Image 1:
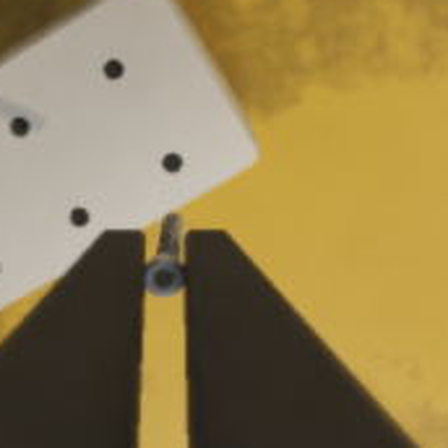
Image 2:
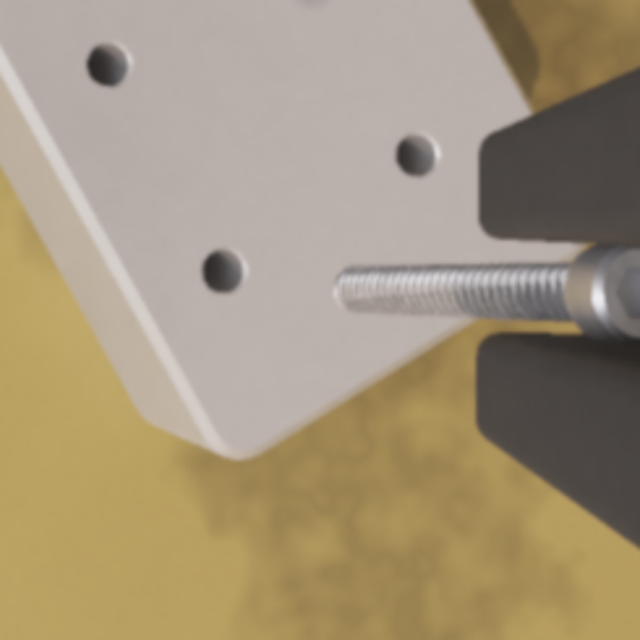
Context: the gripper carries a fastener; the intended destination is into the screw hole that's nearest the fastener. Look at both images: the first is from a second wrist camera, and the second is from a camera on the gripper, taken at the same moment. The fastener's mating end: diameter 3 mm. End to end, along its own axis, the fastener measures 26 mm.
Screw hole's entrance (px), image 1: (172, 163)
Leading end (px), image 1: (173, 222)
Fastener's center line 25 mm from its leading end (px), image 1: (164, 276)
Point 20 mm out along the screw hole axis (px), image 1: (172, 200)
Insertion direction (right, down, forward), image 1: [0.03, -0.23, 0.97]
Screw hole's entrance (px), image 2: (223, 271)
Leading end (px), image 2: (353, 289)
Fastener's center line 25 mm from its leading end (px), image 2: (625, 293)
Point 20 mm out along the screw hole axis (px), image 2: (329, 284)
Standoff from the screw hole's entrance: 26 mm
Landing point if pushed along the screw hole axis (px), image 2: (210, 271)
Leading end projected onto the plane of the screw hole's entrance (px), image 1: (172, 169)

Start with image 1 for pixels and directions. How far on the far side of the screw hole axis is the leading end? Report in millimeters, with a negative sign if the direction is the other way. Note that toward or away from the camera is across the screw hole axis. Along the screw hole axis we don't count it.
+1

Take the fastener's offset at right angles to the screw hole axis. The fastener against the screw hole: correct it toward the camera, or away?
toward the camera

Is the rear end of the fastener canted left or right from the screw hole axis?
Left

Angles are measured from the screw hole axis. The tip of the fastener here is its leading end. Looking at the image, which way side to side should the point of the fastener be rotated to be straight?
Left

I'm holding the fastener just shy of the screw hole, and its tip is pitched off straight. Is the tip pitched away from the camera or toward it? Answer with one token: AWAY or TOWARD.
AWAY

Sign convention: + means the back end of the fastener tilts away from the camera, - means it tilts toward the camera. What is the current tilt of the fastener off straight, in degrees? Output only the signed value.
-5
